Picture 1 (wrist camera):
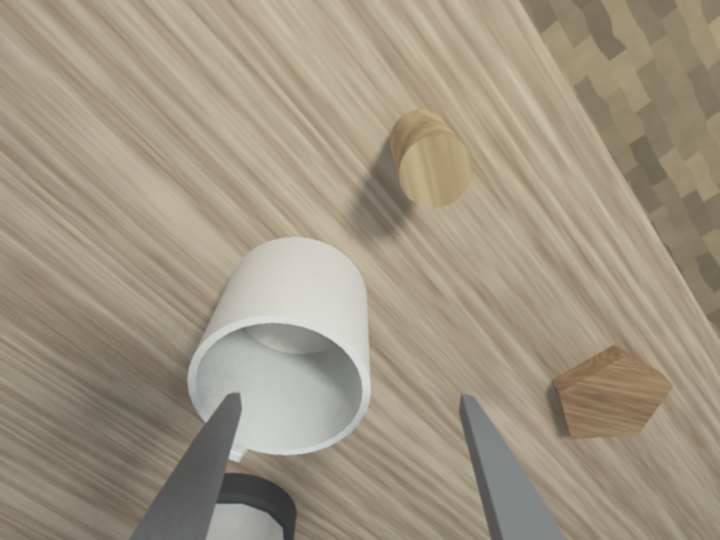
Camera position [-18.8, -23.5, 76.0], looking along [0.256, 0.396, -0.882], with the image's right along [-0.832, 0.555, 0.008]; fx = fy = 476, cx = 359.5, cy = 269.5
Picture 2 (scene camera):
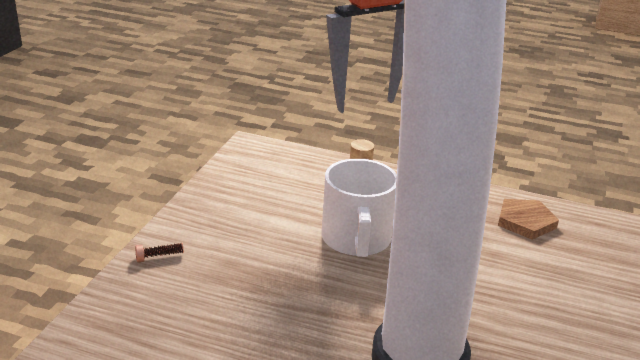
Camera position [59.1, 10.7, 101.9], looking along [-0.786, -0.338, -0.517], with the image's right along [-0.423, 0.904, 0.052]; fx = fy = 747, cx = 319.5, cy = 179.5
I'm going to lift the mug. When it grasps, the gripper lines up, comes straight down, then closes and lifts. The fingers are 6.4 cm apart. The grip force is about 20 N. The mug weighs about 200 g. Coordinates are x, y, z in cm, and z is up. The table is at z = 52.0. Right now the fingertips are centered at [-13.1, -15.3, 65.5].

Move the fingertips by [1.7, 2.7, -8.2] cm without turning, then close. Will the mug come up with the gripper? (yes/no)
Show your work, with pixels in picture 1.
Open fingertips: [288, 328] and [422, 329]
Their height above the table: 5.3 cm
Way in: clear.
The fingers overlap it by 2.5 cm from their tips.
Width at the pads: 0.7 cm
Once gripped, the pads press on it head-on.
Weight: about 200 g
Center of mass: [287, 339], 4.4 cm horizontally from the middle of where it's gripped
The pads can hold that.
Answer: yes
